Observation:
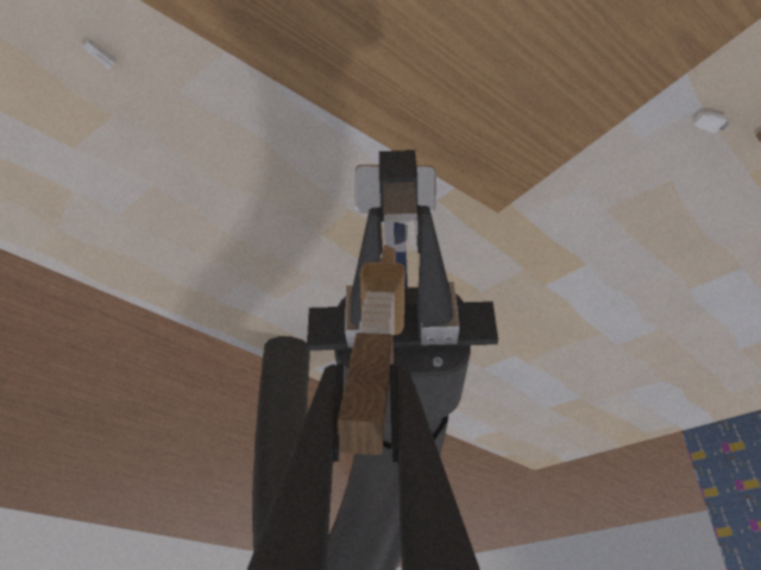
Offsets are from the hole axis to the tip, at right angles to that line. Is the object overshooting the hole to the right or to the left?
left
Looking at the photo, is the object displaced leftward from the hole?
Yes
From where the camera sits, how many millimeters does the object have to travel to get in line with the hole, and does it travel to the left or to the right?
4.1 mm, to the right
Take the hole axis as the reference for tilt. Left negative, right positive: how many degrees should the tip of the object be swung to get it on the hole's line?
-5°
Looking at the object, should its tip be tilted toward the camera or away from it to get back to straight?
toward
